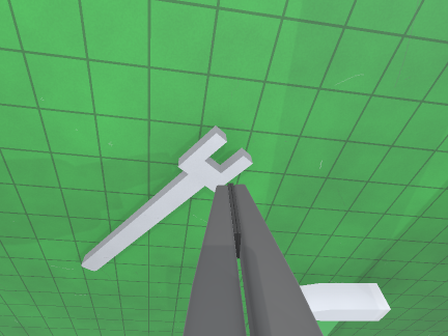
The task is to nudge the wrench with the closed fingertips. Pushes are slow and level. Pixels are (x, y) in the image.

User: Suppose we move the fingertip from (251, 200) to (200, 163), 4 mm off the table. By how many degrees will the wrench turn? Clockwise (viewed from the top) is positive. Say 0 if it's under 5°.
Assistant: -18
